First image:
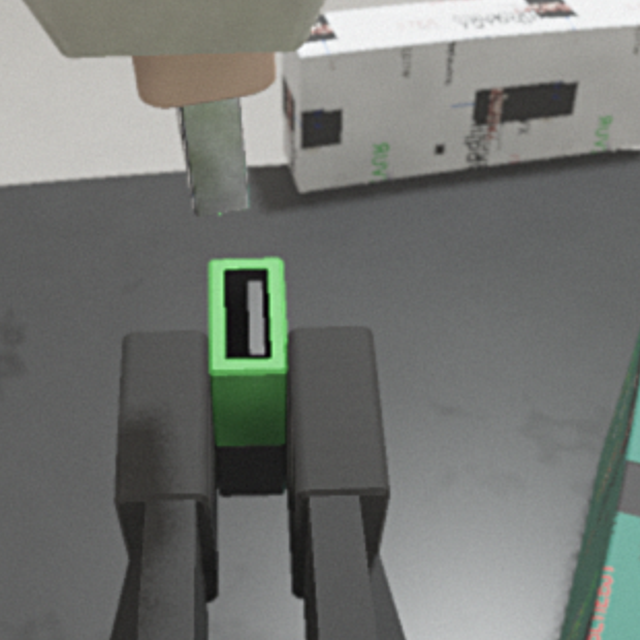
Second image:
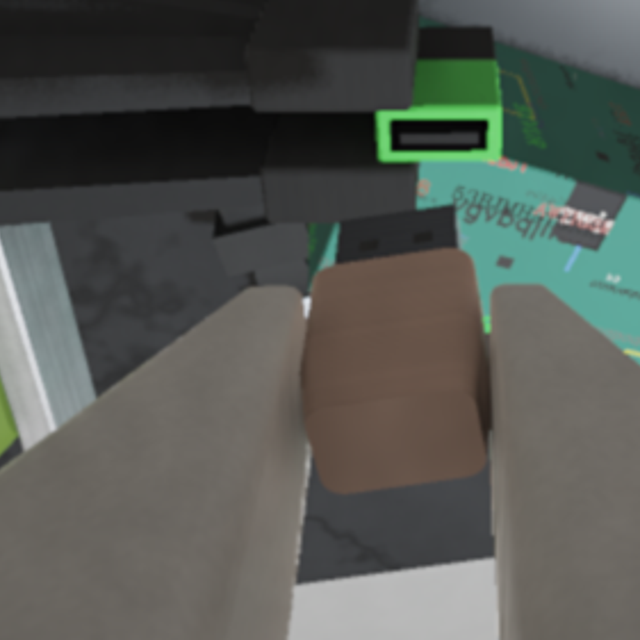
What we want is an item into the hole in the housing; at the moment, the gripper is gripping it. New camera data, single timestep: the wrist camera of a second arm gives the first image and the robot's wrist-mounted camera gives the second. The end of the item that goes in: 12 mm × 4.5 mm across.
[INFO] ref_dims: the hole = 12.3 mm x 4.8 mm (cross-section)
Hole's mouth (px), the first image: (247, 312)
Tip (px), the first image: (212, 167)
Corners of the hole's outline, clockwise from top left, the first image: (223, 268), (268, 267), (272, 359), (223, 360)
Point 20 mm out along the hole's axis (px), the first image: (243, 166)
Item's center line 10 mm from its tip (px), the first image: (201, 70)
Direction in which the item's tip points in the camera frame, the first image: [0.04, 0.63, 0.77]
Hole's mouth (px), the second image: (438, 135)
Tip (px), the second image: (400, 229)
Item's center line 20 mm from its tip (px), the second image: (398, 354)
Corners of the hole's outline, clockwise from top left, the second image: (388, 119), (489, 117), (488, 151), (389, 152)
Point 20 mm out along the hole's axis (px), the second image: (438, 229)
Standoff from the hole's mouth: 23 mm
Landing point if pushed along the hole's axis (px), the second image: (407, 117)
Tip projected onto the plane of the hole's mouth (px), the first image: (221, 342)
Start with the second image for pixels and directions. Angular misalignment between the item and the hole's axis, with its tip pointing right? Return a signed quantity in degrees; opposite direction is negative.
-1
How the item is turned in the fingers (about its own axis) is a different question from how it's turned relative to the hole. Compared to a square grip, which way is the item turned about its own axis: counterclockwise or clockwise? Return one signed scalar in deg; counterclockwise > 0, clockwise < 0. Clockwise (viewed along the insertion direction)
9
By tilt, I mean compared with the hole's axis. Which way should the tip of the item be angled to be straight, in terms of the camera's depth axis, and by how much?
Toward the camera, 3°
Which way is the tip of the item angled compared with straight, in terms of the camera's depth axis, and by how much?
Away from the camera, 3°
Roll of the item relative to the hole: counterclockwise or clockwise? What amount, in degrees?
8 degrees counterclockwise
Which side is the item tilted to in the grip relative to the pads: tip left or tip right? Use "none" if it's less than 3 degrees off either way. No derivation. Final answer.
none
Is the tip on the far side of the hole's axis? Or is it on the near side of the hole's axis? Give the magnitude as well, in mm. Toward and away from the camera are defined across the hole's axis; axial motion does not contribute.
2 mm to the near side
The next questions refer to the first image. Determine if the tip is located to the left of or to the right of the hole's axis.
Left
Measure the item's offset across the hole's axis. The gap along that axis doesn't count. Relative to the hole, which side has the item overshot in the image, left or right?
Left
